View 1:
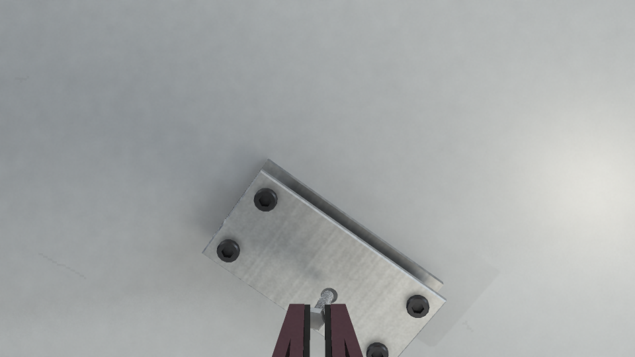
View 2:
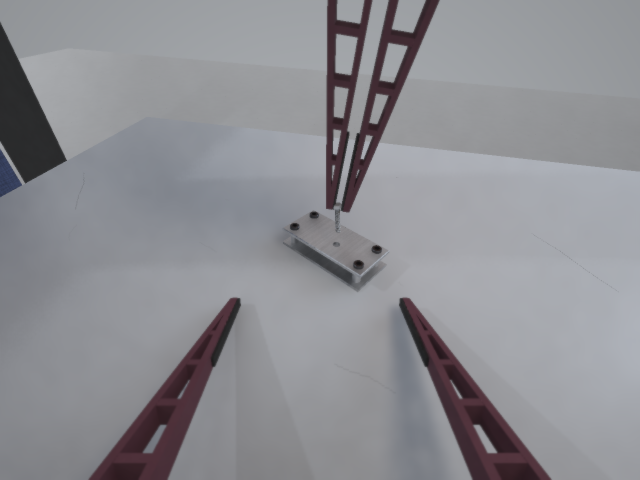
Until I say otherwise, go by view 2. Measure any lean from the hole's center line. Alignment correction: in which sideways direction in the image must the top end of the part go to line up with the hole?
Right
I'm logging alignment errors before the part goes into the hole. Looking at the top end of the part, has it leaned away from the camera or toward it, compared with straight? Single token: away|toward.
away
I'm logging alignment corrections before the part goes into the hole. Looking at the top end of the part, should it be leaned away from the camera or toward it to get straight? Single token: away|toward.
toward
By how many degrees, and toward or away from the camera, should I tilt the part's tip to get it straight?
6 degrees, away from the camera.
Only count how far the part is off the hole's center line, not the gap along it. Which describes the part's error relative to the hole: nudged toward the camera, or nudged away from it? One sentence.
It's nudged away from the camera.
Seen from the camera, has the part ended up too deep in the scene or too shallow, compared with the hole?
Too deep
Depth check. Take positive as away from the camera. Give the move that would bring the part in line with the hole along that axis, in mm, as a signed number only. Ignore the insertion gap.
-3
